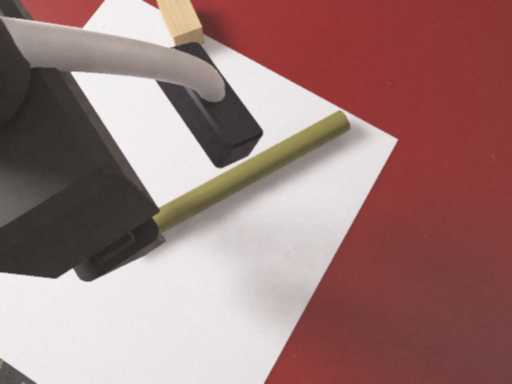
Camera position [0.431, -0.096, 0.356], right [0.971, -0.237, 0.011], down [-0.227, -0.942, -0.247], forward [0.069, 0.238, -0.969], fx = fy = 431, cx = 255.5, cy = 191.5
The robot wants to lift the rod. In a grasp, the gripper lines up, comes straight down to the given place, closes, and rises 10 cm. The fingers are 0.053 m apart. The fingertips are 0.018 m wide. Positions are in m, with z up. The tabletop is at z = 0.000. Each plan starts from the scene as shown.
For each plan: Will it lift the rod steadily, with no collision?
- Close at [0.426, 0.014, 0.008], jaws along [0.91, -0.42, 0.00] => No.
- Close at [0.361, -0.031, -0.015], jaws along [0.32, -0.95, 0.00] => No.
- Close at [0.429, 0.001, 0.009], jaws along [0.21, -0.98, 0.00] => Yes.
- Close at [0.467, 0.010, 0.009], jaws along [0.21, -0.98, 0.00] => Yes.
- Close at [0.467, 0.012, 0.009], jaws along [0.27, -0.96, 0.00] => Yes.
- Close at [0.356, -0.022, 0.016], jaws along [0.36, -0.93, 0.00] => No.
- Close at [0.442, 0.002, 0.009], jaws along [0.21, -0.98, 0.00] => Yes.
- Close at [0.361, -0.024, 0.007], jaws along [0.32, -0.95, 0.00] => Yes.
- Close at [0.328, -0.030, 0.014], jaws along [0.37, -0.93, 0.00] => No.
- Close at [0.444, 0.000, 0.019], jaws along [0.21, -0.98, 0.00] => No.
